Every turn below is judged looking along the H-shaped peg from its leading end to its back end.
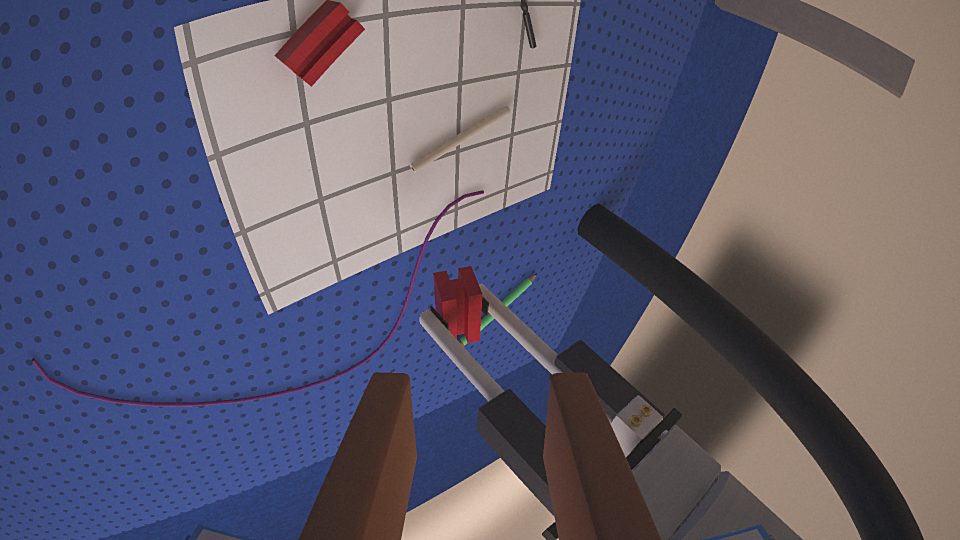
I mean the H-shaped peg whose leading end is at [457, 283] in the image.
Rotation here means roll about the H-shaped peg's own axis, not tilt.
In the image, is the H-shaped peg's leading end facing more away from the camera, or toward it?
Toward
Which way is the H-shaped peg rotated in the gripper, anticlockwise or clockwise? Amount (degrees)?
Clockwise, 21 deg
